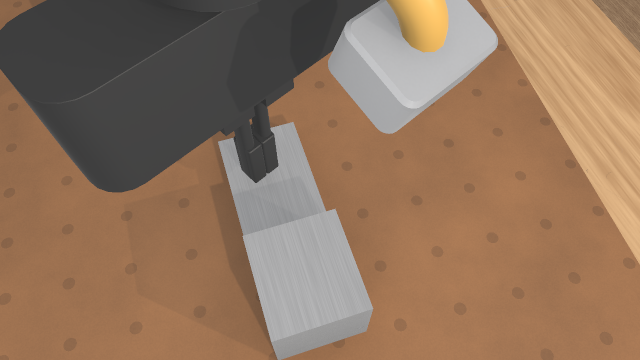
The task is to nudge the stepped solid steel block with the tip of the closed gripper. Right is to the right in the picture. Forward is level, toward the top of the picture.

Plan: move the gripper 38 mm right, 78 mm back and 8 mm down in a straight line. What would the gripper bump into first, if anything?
The stepped solid steel block
